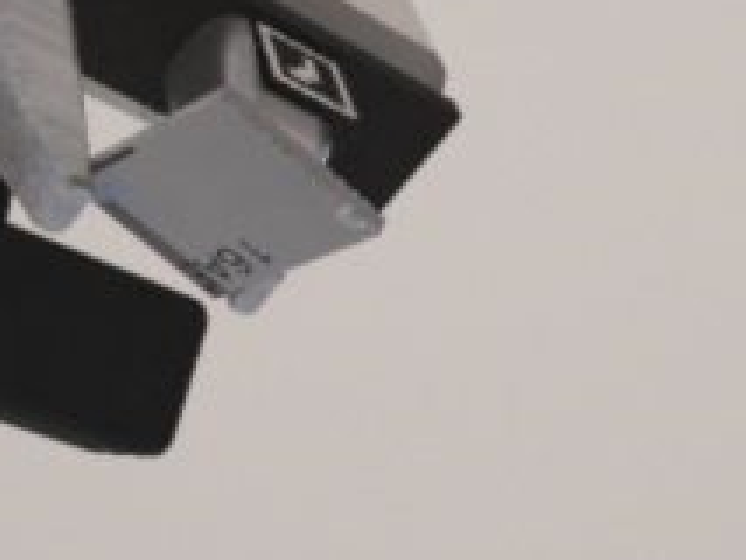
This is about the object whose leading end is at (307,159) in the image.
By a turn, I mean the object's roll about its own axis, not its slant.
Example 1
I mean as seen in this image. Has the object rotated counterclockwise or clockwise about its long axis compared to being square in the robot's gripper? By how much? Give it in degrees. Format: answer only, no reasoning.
15° clockwise

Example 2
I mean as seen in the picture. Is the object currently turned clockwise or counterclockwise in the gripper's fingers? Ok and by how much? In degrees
15° clockwise

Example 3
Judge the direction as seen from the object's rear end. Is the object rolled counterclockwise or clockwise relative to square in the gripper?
Counterclockwise

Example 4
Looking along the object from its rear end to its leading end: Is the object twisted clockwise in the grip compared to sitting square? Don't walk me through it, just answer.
No
